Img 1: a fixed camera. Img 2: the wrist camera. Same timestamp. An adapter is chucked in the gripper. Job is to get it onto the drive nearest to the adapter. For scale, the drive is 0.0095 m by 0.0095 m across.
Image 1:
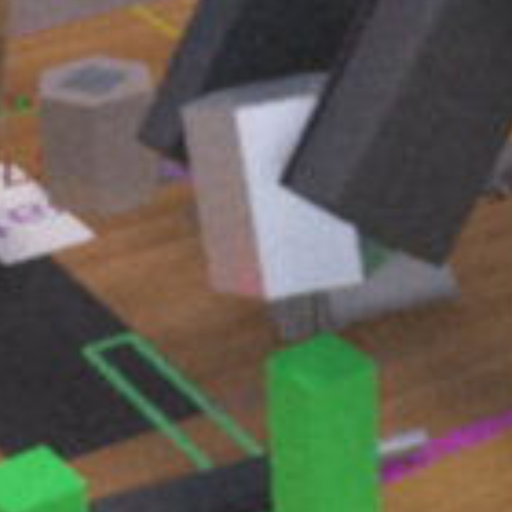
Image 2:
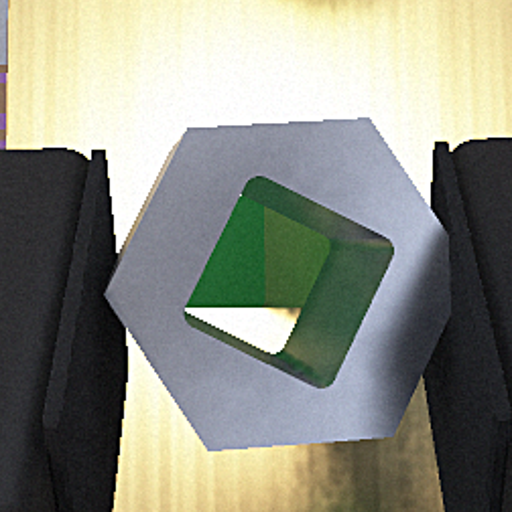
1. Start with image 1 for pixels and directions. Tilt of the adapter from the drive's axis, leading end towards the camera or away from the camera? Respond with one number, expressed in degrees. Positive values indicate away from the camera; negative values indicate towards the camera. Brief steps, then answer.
If it were straight, the adapter would be seen about 61° from end-on
It's seen about 77° from end-on
Its back end leans 77 - 61 = 16° away from the camera, so its leading end points towards the camera
Answer: -16
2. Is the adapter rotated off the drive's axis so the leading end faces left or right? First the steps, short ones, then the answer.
Leading end at (305, 275)
20 mm back along its center line: (277, 108)
If it were straight, that would be at (298, 120)
The difference has a component of 20.4 px left
At about 8.7 px/mm, that's 20.4 / 8.7 = 2.3 mm
Its back end leans asin(2.3 / 20) = 7° that way, so its leading end points right
Answer: Right
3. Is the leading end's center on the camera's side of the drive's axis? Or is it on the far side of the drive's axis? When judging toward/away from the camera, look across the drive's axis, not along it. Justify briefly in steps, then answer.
Image 1: leading end at (305, 275), drive at (320, 361)
Image 2: leading end at (249, 270), drive at (209, 251)
Let g be the gap along the axis, d the offset away from image 1's camera, and s the offset to the right in image 1
s ≈ -1.4 mm
In image 1 it looks 10.0 mm out along the axis: 0.86 g + 0.51 d = 10.0
In image 2 it looks -3.3 mm out along the axis: 0.22 g - 0.9 d + 0.39 s = -3.3
Solving: g = 8.6 mm, d = 5.2 mm
Answer: Far side
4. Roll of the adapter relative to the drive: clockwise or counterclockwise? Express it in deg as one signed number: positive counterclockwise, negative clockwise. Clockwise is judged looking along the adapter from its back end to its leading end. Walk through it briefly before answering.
Across its leading end, its midline runs from (218, 291) to (391, 259)
Matched to the drive, that would run from (231, 297) to (376, 253)
So it's rolled about 27° clockwise
Answer: -27
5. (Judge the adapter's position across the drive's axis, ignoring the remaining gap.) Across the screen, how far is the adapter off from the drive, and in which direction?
1.4 mm to the left
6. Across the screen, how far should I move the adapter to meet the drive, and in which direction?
1.4 mm to the right
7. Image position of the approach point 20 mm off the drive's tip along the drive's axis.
(314, 208)
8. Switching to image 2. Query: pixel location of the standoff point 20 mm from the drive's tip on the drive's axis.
(145, 239)
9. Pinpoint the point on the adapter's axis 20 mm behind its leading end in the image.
(285, 280)
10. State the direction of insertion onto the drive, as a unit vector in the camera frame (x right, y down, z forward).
[0.21, 0.13, 0.97]
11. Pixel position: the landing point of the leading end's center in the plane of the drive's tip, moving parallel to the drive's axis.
(268, 273)
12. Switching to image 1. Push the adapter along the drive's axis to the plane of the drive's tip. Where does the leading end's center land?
(307, 338)
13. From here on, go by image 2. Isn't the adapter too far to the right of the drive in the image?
Yes
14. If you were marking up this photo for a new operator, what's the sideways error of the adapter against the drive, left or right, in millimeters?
Right, 5.1 mm
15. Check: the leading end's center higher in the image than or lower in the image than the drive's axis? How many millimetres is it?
Lower, 1.8 mm
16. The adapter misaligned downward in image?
Yes
